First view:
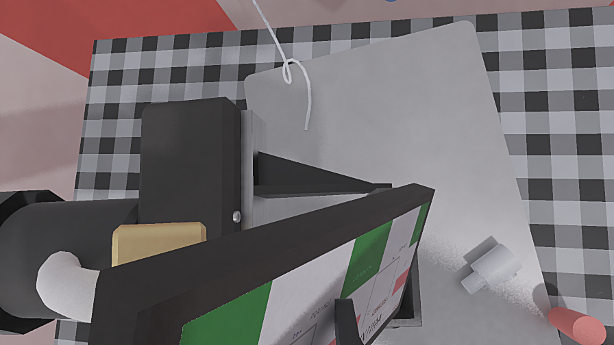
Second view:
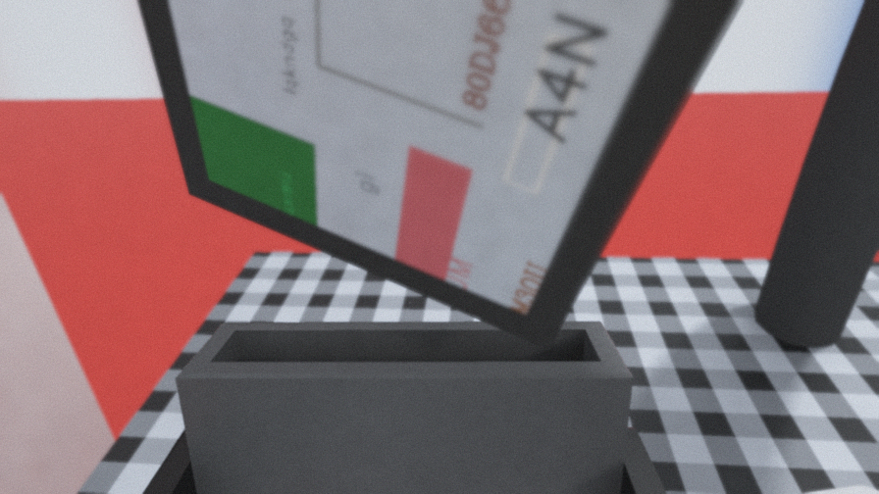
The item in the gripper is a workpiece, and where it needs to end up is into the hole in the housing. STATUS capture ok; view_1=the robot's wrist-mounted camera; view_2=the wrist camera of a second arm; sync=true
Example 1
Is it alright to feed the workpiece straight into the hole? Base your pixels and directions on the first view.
Not yet. Tilt the workpiece's rear end 29.2 deg right and 10.1 deg up in the image, pivoting on its leading end. Turn it 19.7 deg counterclockwise, as seen from its rear end. Shift the workpiece 3.6 mm down in the image. Then slide it straight in.
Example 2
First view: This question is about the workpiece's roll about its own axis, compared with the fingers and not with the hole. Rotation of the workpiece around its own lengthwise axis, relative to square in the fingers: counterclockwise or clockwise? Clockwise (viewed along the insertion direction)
clockwise
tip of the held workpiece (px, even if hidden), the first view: (406, 247)
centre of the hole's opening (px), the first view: (399, 255)
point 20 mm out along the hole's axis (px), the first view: (412, 259)
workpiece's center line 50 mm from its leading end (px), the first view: (350, 291)
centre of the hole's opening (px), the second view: (406, 345)
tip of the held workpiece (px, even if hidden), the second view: (373, 250)
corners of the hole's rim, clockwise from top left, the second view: (235, 330), (585, 329), (601, 361), (209, 362)
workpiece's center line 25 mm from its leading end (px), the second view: (388, 63)
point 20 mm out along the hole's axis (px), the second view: (400, 190)
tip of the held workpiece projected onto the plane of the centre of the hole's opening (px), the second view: (378, 344)
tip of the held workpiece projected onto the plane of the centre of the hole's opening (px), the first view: (398, 246)
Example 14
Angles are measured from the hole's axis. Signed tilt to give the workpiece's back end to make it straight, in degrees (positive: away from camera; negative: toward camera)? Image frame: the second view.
+30.8°
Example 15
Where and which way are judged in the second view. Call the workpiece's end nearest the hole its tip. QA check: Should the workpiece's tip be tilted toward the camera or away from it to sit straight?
The tip should be tilted 30.8° toward the camera.
